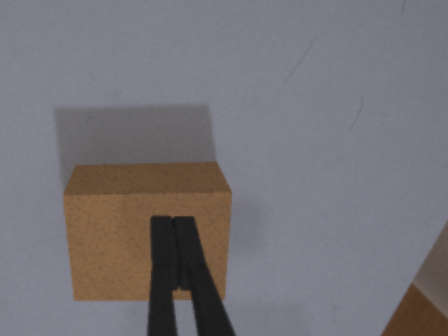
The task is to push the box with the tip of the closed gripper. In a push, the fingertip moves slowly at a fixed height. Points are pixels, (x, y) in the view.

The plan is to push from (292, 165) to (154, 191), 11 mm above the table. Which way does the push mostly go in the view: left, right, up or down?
left

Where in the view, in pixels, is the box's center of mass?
(147, 229)

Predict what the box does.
It slides, and turns counterclockwise by about 20° (seen from above).
